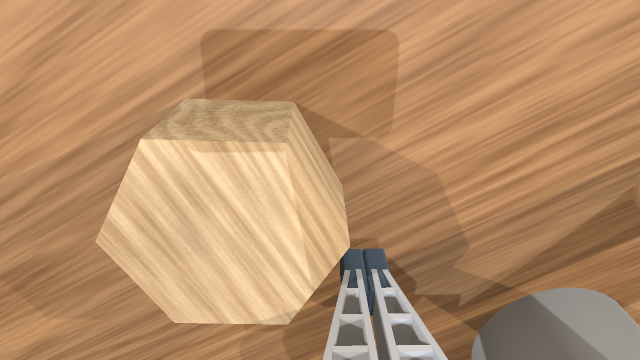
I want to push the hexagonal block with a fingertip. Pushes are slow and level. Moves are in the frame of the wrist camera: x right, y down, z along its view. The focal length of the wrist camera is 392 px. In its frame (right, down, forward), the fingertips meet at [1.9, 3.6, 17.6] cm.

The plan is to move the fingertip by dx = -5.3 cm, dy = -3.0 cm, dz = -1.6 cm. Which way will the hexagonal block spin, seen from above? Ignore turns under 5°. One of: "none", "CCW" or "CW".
none

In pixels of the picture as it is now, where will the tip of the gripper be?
[235, 195]

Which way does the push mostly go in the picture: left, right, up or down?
left
